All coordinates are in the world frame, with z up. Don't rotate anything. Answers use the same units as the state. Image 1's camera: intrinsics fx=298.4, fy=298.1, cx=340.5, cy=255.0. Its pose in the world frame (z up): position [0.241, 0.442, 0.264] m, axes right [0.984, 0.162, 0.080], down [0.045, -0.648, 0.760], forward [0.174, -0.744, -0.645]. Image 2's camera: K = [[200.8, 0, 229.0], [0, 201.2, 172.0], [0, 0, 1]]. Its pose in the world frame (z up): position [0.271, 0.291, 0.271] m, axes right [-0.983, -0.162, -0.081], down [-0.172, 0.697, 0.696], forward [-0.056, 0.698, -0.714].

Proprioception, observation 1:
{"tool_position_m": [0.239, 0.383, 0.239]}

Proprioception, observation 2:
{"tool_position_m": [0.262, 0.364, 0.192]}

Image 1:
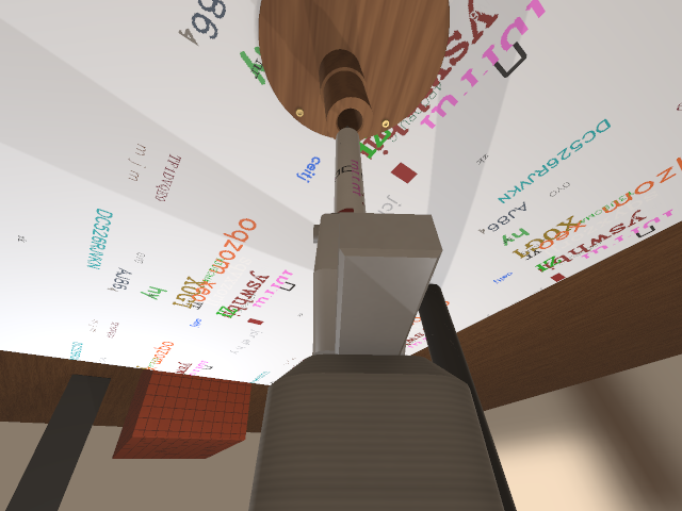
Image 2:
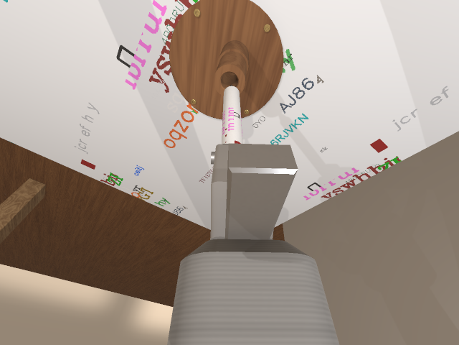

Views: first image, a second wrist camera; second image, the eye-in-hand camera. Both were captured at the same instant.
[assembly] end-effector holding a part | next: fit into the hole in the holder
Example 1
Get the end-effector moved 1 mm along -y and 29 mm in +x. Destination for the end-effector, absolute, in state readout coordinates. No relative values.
[0.291, 0.363, 0.192]
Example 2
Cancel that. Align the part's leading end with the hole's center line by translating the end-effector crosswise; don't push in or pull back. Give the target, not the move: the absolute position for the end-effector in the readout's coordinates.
[0.264, 0.364, 0.192]
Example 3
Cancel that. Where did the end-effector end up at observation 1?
[0.239, 0.383, 0.239]
